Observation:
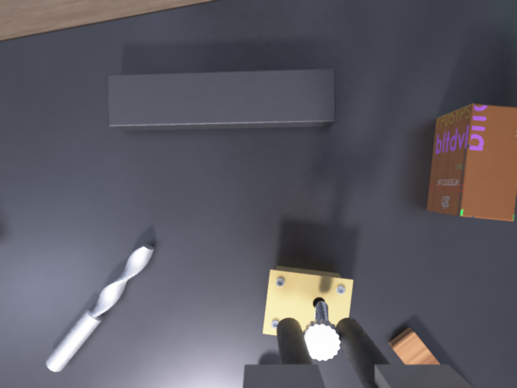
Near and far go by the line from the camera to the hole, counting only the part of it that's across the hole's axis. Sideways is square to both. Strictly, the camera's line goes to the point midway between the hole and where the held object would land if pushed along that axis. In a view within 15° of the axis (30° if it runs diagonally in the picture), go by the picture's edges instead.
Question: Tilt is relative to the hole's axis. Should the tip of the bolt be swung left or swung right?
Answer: It should be swung left.
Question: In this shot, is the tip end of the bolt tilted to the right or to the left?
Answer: It's tilted to the right.
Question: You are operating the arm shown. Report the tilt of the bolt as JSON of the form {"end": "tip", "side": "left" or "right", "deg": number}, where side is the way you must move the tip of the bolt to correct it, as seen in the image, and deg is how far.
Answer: {"end": "tip", "side": "left", "deg": 7.9}
